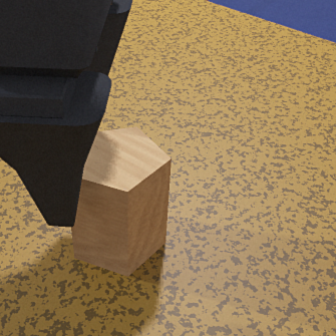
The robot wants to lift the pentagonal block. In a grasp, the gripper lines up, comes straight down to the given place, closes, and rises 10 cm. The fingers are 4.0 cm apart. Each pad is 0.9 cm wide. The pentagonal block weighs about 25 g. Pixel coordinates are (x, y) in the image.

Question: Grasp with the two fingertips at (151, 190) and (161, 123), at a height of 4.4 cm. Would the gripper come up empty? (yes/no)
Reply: yes
